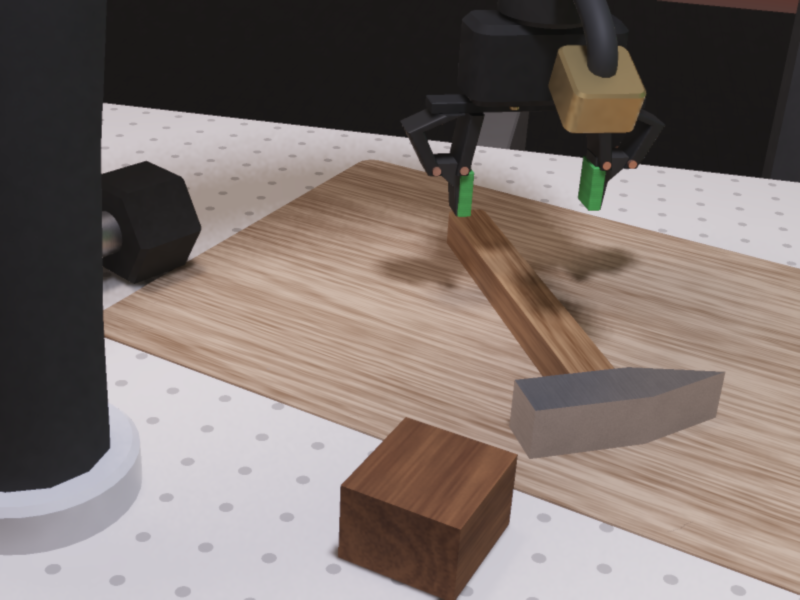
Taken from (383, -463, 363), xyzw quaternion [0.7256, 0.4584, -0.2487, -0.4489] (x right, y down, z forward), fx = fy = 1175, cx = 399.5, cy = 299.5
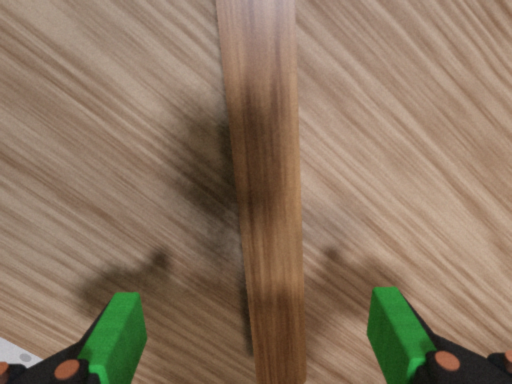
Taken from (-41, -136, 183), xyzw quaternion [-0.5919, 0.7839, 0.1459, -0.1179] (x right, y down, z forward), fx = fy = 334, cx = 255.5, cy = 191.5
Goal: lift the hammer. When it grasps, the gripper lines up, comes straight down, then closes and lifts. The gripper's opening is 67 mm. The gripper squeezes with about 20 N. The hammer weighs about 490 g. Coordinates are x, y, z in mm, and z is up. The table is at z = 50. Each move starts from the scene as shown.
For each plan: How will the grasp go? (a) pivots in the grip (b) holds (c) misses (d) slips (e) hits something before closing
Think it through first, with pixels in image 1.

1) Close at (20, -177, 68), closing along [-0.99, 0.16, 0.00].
Open fingertips: (531, 368) and (592, 447)
Their height above the table: 18 mm
Way in: clear.
The fingers overlap it by 9 mm from their tips.
Width at the pads: 26 mm
Once gripped, the pads press on it head-on.
Weight: about 490 g
Center of mass: (593, 394), 26 mm horizontally from the middle of where it's gripped
The pads can hold that.
Answer: b

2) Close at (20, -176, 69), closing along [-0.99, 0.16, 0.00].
Open fingertips: (533, 365) and (595, 443)
Their height above the table: 19 mm
Way in: clear.
The fingers overlap it by 7 mm from their tips.
Width at the pads: 26 mm
Once gripped, the pads press on it head-on.
Weight: about 490 g
Center of mass: (593, 394), 25 mm horizontally from the middle of where it's gripped
The pads can hold that.
Answer: b

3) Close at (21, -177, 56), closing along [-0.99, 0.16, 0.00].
Open fingertips: (529, 389) and (589, 469)
Their height above the table: 6 mm
Way in: clear.
The fingers overlap it by 20 mm from their tips.
Width at the pads: 26 mm
Once gripped, the pads press on it head-on.
Weight: about 490 g
Center of mass: (593, 394), 26 mm horizontally from the middle of where it's gripped
The pads can hold that.
Answer: b
